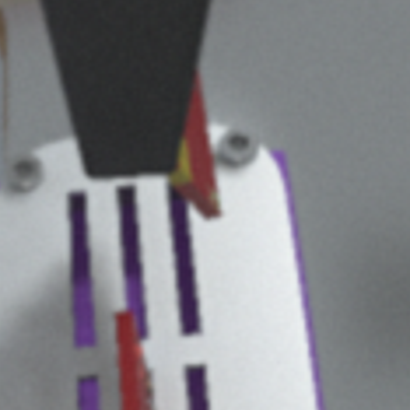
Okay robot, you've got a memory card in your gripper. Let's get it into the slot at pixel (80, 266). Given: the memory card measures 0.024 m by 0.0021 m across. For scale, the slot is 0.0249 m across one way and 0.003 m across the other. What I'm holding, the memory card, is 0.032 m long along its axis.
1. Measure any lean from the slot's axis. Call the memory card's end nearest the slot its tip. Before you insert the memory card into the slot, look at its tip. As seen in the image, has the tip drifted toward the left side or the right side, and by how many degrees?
The right side, 15 degrees
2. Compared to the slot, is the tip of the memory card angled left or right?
Right.
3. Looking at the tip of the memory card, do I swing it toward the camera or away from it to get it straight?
Toward
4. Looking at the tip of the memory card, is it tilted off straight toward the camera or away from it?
Away
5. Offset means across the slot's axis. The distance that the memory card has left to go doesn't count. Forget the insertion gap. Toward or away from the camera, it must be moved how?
Toward the camera
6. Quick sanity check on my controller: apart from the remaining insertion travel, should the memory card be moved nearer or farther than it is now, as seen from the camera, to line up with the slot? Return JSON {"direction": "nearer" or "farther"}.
{"direction": "nearer"}
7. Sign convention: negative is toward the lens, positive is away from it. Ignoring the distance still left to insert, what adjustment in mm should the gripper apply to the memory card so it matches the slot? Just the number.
-4.2
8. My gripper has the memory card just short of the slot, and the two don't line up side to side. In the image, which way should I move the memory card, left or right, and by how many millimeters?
Left, 19.0 mm
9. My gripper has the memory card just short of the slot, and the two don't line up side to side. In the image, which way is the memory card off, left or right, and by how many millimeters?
Right, 19.0 mm
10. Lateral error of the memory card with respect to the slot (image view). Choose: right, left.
Right
